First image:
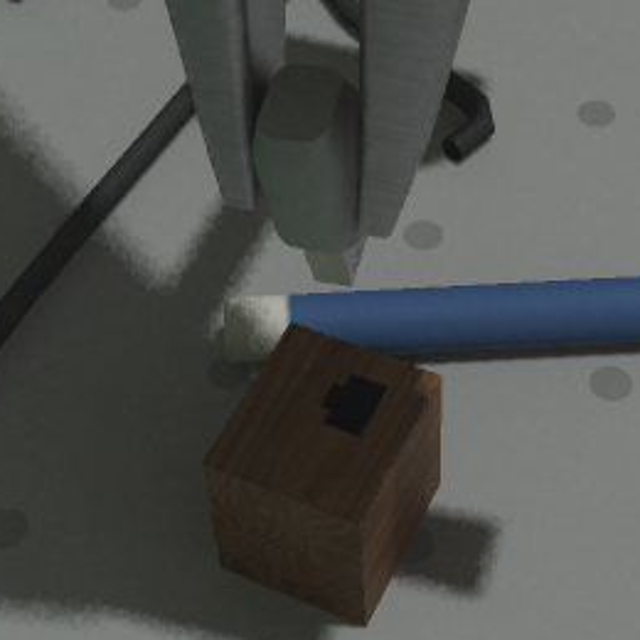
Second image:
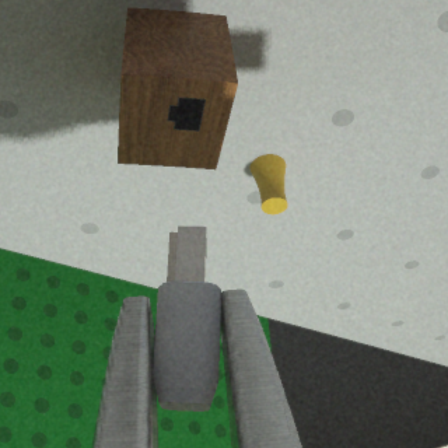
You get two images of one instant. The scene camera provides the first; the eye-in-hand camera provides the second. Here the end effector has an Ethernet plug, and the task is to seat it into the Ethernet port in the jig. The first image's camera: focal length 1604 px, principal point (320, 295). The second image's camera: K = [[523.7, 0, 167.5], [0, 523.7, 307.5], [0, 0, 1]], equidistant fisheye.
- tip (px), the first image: (342, 255)
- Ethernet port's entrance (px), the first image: (355, 404)
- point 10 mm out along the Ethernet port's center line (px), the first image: (354, 373)
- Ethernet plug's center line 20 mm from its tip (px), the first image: (323, 186)
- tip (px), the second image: (192, 236)
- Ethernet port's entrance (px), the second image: (189, 114)
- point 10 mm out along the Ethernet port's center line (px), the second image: (190, 137)
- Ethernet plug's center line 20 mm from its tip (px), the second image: (189, 314)
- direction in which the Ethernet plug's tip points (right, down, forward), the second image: [0.06, -0.95, 0.31]
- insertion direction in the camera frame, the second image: [-0.01, -0.89, 0.47]
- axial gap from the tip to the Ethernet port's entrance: 44 mm
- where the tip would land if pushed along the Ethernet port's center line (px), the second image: (187, 117)
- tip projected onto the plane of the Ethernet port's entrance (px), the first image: (350, 408)

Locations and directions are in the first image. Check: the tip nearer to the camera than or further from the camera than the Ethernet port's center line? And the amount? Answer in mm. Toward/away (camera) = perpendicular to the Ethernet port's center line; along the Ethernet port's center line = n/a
1 mm nearer

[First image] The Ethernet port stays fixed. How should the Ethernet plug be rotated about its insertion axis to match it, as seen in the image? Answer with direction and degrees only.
clockwise 9 degrees

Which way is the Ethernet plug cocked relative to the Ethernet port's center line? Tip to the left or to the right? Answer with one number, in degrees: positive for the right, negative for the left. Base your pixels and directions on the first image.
7

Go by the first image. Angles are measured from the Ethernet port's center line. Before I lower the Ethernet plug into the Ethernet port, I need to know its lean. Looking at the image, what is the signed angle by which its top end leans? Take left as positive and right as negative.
7°

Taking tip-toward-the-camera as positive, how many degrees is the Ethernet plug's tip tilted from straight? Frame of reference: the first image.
-7 degrees

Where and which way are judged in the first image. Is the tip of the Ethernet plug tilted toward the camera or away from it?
away
